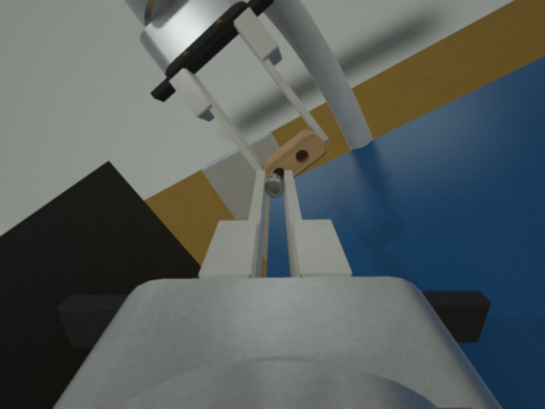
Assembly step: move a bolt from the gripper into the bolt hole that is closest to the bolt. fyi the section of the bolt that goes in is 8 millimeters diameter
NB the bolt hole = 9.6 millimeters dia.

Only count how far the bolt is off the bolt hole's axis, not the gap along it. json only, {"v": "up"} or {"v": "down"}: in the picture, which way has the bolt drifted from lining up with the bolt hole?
{"v": "down"}
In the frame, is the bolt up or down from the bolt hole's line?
It's down from the line in the frame.
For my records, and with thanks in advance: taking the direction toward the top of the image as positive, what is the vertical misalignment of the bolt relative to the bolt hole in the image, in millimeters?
-2.8 mm
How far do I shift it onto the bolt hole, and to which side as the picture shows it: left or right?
3.5 mm to the right
